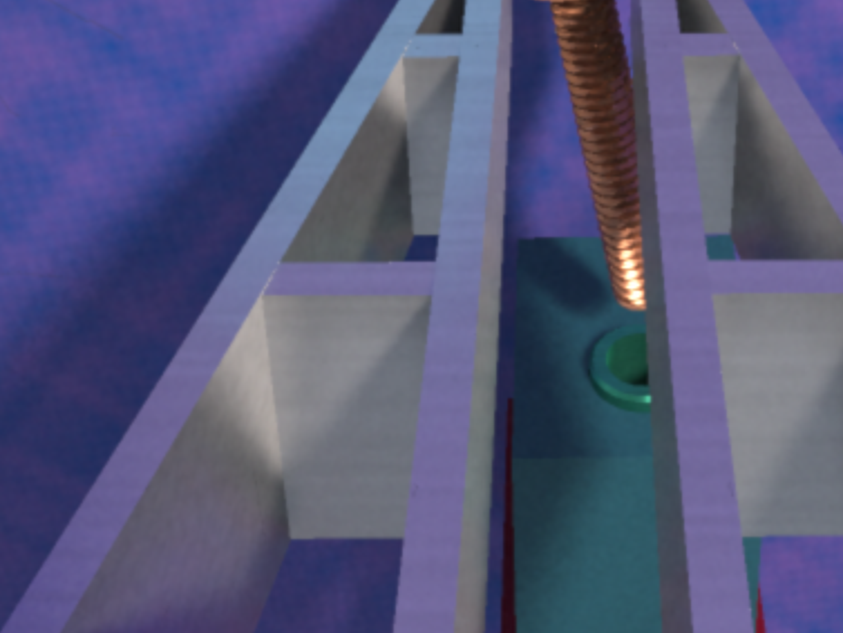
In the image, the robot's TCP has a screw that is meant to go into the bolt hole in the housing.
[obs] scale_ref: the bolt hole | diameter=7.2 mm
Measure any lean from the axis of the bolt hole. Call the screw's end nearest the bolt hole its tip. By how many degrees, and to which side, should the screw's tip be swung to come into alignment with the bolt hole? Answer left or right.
10 degrees, left
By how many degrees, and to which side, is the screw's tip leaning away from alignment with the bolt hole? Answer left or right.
10 degrees, right
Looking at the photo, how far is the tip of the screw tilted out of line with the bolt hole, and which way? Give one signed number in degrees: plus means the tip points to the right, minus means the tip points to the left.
10°
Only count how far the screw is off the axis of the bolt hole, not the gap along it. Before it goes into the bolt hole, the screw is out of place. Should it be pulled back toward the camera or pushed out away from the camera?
Pulled back
